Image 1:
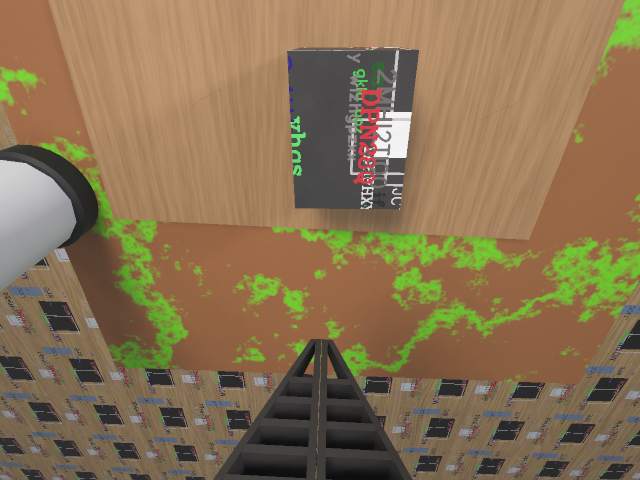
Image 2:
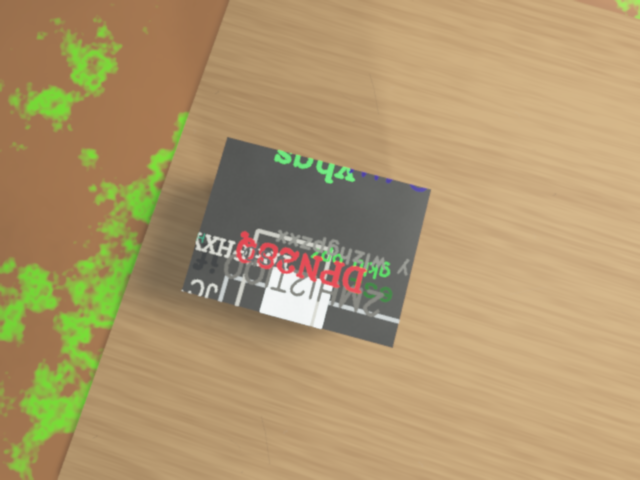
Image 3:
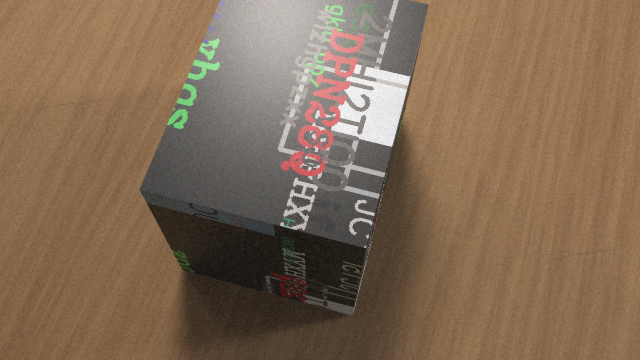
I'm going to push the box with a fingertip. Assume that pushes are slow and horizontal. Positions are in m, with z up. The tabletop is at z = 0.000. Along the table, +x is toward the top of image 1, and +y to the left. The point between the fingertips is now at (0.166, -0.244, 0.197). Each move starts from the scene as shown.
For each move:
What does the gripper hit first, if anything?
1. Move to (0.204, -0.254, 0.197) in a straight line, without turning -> Nothing
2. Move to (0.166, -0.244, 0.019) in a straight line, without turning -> The box
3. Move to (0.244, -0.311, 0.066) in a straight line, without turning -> Nothing
